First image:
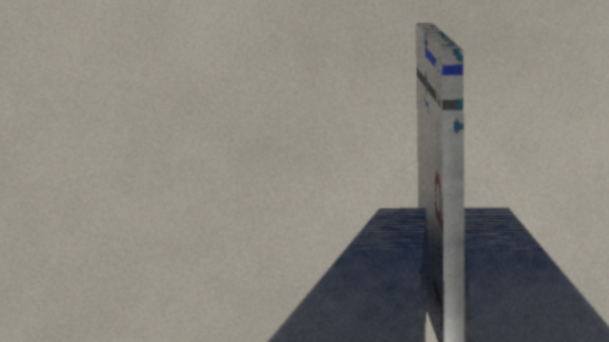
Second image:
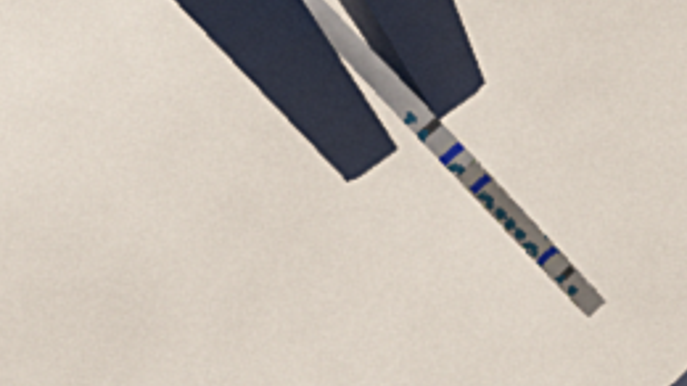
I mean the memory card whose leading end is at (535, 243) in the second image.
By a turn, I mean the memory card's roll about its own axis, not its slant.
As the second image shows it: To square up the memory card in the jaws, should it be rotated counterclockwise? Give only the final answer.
No
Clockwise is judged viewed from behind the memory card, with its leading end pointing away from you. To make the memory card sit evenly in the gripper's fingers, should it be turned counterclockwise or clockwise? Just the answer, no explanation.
Counterclockwise
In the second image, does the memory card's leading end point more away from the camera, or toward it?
Toward
